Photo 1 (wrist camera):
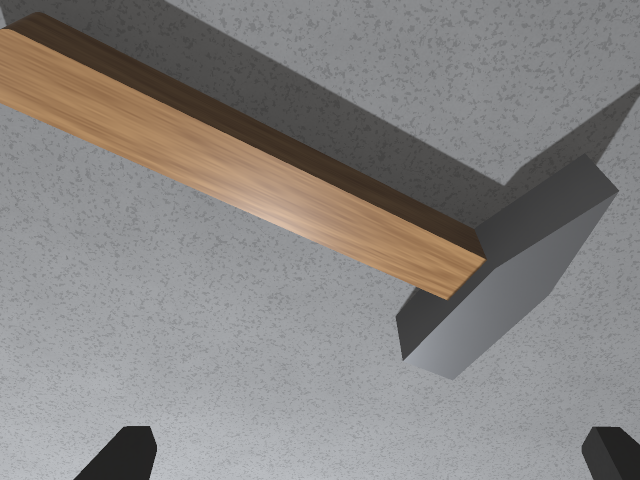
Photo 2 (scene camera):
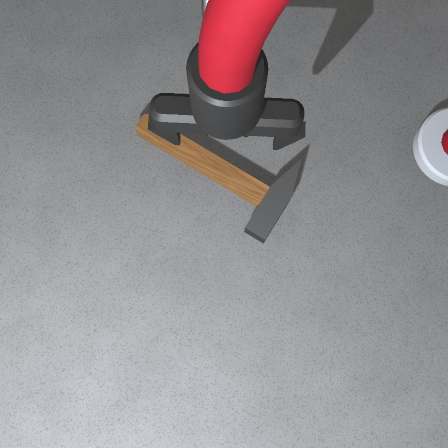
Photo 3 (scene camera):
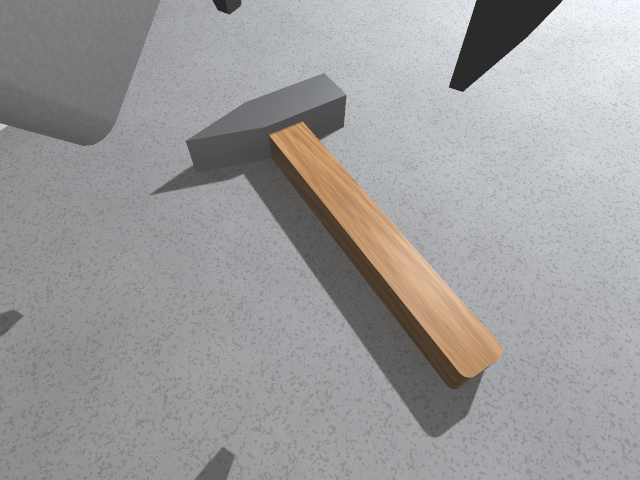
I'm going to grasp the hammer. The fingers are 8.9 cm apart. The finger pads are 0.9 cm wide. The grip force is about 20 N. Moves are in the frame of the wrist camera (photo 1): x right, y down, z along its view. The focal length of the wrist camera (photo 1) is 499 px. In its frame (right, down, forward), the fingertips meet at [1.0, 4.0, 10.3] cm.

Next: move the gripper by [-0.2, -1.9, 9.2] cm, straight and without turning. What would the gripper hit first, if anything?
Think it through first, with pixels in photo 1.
Path of the gripper's tip: [369, 436] to [340, 295]
Height above the table: 10.0 cm to 1.5 cm
After 8.4 cm, a finger hits the hammer at [461, 312].
Answer: The hammer
